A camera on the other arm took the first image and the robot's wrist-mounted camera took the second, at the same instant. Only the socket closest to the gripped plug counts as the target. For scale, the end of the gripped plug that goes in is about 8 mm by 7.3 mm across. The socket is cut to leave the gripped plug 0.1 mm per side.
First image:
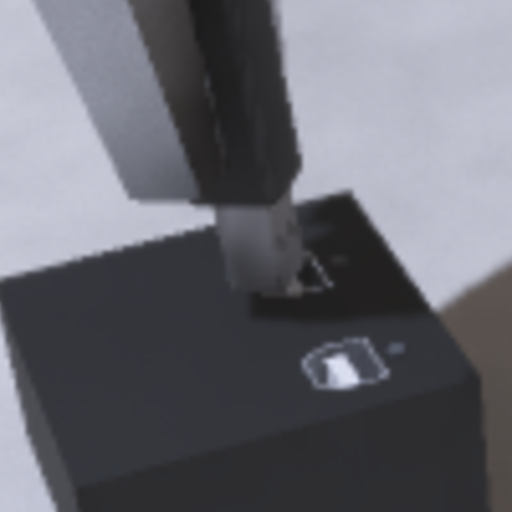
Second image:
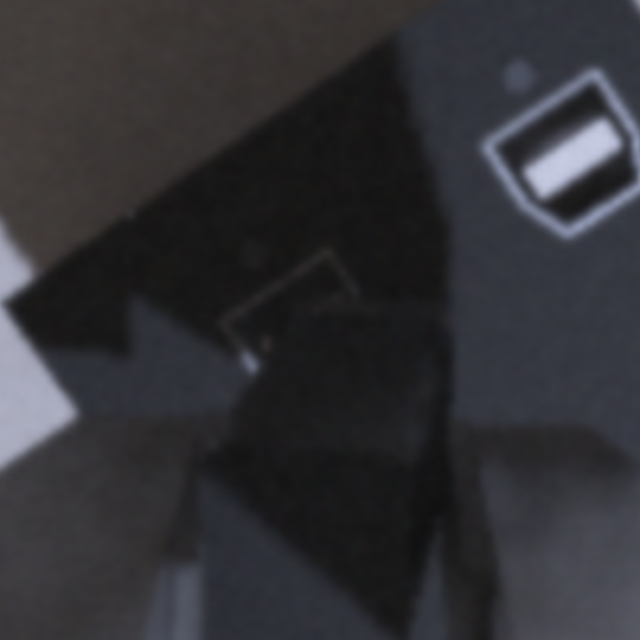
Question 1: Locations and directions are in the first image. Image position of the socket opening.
[288, 276]

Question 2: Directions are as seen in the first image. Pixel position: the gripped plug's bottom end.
[267, 278]

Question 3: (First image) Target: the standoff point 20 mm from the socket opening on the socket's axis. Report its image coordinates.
[268, 131]

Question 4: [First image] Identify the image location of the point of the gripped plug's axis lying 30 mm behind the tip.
[216, 43]

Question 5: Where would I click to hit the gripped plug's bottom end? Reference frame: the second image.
[385, 352]

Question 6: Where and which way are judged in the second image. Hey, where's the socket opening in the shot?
[308, 335]

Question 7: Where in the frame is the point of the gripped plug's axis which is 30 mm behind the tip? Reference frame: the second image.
[328, 495]

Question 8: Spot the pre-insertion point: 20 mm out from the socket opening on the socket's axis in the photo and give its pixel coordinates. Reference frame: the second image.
[285, 386]

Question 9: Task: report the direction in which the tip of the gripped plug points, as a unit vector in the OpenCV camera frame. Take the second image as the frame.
[0.10, -0.27, 0.96]

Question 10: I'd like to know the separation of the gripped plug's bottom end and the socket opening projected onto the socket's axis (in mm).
3.0 mm

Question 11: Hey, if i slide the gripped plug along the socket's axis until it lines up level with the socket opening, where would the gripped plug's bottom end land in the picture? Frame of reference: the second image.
[387, 345]

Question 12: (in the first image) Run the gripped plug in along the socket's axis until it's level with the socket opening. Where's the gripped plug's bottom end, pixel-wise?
[270, 299]

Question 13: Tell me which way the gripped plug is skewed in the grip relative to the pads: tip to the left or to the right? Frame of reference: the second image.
right

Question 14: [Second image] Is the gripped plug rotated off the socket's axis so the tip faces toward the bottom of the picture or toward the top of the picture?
up

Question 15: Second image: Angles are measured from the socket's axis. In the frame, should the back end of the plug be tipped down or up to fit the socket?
up

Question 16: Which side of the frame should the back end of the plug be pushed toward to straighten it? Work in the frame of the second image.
Right

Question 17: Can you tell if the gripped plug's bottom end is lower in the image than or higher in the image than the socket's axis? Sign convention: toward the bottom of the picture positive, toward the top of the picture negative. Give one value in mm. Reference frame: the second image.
0.7

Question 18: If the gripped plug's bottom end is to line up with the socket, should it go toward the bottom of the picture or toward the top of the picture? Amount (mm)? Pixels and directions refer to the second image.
up, 0.7 mm

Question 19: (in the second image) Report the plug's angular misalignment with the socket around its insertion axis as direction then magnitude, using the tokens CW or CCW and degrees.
CW 36

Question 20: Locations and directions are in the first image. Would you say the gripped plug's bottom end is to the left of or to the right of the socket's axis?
left

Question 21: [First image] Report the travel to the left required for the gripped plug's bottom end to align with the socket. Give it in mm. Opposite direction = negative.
-2.6
